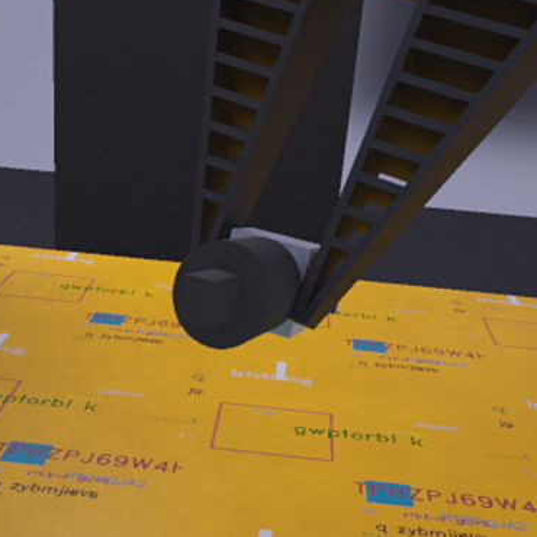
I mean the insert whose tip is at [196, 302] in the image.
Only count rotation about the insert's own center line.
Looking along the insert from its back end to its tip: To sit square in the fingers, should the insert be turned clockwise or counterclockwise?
counterclockwise
